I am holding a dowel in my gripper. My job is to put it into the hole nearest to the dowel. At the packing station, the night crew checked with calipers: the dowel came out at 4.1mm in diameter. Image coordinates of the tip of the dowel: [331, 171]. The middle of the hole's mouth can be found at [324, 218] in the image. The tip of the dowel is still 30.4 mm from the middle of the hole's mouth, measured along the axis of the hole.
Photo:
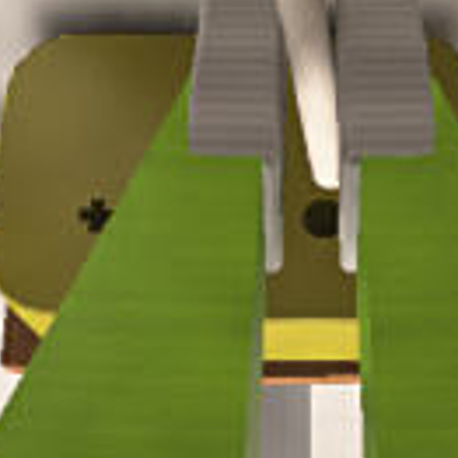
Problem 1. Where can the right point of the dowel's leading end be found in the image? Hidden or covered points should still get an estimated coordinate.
[350, 170]
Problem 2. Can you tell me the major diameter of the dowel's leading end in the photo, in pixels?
37 px
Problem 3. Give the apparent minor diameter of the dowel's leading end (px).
33 px
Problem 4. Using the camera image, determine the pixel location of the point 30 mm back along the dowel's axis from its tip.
[304, 20]
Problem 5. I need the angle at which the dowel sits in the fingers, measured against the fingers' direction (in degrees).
67.6°
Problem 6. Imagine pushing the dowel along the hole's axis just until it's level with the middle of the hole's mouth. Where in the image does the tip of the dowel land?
[332, 256]
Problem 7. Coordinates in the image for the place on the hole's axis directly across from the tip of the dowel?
[321, 126]
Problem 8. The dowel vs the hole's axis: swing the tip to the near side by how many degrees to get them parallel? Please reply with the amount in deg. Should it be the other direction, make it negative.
-3.5
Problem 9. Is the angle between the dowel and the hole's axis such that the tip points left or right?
right
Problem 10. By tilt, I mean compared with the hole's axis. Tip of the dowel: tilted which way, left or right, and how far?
4.1° to the right
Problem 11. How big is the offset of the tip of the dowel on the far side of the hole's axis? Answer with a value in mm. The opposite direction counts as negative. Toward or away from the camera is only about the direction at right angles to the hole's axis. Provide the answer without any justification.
-5.5
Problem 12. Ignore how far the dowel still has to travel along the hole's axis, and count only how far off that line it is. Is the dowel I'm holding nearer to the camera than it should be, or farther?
It's nearer than it should be.
